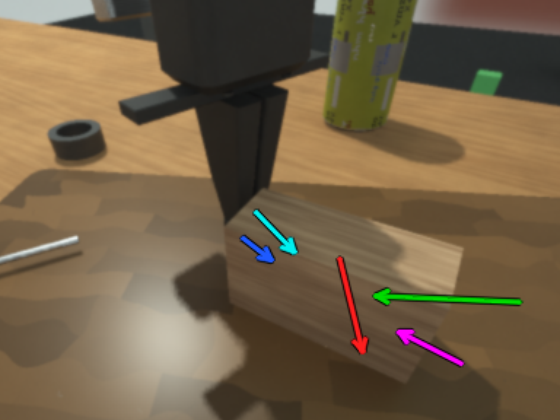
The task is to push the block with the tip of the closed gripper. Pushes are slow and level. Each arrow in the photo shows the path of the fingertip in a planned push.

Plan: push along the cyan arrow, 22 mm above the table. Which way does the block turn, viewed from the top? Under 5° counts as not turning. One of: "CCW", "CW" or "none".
CCW
